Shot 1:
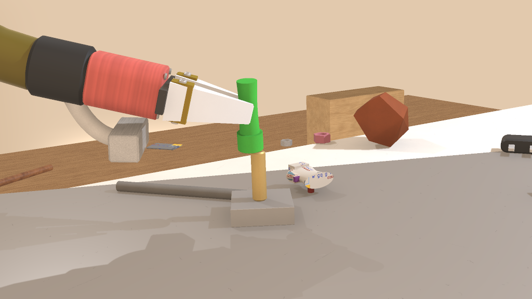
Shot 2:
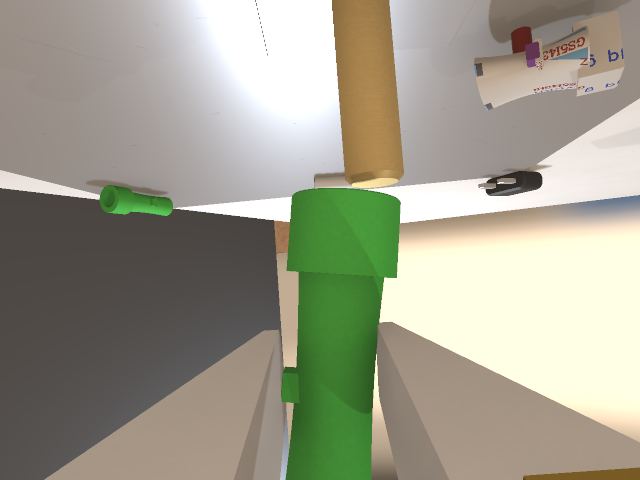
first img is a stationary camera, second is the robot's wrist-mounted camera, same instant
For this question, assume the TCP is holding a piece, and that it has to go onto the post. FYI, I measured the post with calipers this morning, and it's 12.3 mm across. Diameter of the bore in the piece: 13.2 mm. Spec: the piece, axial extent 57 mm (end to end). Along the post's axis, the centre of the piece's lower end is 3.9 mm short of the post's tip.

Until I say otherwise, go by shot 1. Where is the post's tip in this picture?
[257, 151]
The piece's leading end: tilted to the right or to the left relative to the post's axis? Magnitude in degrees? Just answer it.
1° right
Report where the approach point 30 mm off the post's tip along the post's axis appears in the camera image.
[256, 115]
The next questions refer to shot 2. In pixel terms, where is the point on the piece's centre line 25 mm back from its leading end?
[337, 329]
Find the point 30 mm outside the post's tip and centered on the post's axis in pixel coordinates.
[386, 327]
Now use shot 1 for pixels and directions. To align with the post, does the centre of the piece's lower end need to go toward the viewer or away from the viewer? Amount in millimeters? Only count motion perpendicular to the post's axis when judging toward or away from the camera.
7 mm away
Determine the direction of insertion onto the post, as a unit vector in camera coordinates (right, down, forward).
[0.03, 0.97, 0.24]
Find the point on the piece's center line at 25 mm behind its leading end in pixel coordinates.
[249, 119]
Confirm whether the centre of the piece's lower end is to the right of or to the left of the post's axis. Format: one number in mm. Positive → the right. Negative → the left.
-6
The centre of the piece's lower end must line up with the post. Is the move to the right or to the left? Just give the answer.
Right
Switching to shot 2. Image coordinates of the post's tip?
[374, 183]
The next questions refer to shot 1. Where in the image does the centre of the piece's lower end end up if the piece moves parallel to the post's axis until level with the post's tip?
[250, 153]
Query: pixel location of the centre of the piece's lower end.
[250, 148]
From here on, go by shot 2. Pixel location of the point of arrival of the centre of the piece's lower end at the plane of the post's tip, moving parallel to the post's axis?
[344, 179]
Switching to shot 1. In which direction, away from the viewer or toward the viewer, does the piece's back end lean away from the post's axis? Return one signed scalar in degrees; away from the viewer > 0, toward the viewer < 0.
-8
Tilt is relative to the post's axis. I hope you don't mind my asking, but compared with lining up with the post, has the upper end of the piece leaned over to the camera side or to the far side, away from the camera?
Camera side
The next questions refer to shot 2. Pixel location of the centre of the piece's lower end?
[345, 199]
